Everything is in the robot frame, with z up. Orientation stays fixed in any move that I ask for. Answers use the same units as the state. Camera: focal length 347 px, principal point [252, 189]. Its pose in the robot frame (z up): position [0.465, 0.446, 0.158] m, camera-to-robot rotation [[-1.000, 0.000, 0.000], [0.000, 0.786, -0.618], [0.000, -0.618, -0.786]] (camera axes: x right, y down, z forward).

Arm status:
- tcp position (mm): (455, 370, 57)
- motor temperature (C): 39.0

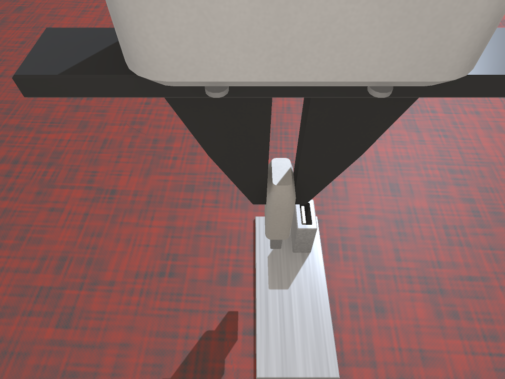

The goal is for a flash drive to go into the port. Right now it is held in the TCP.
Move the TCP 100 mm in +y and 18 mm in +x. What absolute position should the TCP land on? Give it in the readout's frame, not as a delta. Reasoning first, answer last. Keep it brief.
Now at (455, 370, 57)
Move by (18, 100, 0)
x: 455 + 18 = 473
y: 370 + 100 = 470
z: 57 + 0 = 57
=> (473, 470, 57)

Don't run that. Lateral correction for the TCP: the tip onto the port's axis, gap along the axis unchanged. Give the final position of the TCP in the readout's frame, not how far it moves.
(440, 354, 57)
